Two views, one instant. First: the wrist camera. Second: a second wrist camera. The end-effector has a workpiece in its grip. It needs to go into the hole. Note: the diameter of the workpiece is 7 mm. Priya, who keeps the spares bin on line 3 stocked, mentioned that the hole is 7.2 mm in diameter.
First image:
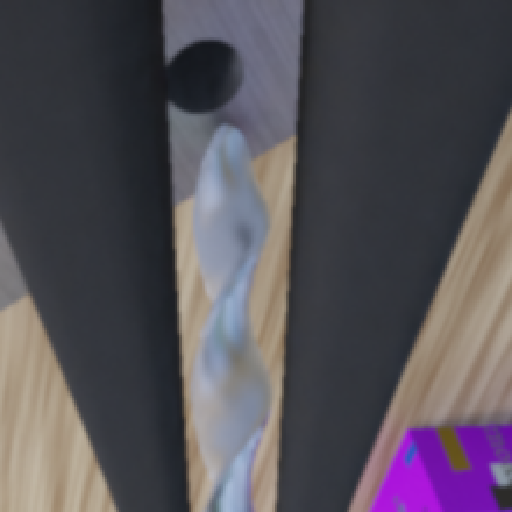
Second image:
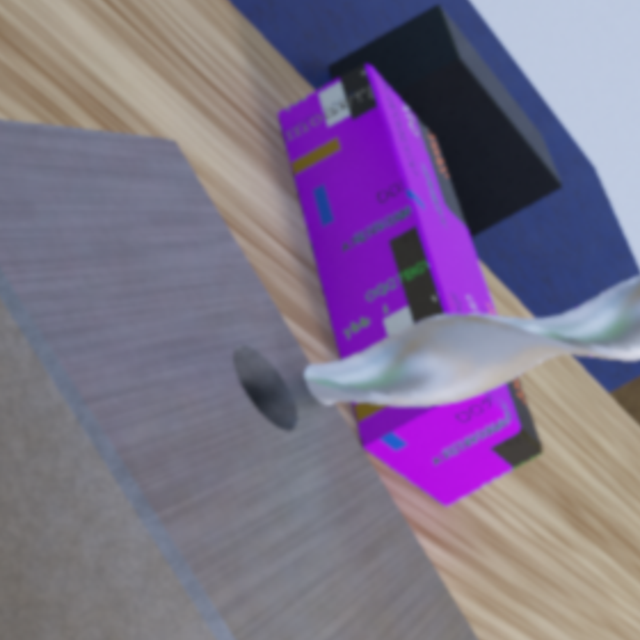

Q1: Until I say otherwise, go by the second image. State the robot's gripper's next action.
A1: Swing the workpiece's rear end 18° up in the image and 2° towards the camera, pivoting on its leading end. Shift the workpiece 1.8 mm up in the image and 7.6 mm towards the camera. Then slide it straight in.
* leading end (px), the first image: (232, 151)
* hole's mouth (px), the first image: (204, 77)
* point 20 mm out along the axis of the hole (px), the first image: (264, 235)
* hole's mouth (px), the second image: (266, 387)
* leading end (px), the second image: (321, 384)
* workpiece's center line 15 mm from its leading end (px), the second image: (511, 345)
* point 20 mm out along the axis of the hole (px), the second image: (504, 254)
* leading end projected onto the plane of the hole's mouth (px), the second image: (312, 389)
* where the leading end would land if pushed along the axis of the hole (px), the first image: (230, 146)

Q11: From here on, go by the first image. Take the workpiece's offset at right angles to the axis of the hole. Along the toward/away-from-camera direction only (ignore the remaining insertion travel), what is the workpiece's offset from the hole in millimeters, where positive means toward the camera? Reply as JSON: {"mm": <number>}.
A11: {"mm": -7.8}

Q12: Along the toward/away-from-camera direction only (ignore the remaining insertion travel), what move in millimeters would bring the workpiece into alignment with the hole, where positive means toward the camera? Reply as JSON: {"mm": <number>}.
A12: {"mm": 7.8}
